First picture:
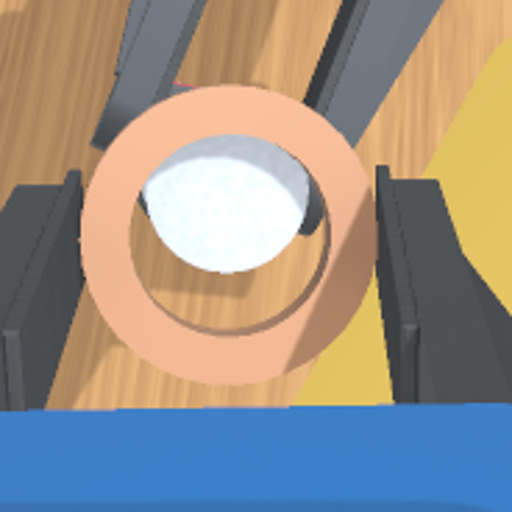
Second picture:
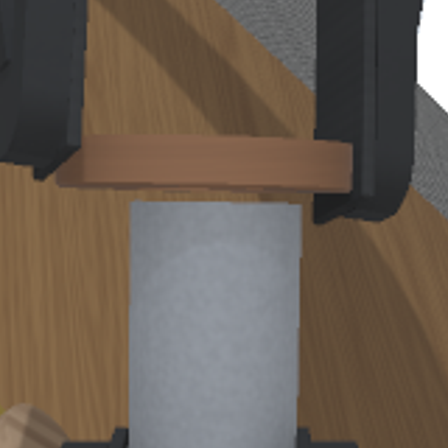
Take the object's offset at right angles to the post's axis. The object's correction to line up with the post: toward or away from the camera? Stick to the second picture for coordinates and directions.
Toward
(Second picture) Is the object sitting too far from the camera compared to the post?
Yes
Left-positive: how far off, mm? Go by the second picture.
1 mm
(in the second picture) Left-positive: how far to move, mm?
-1 mm
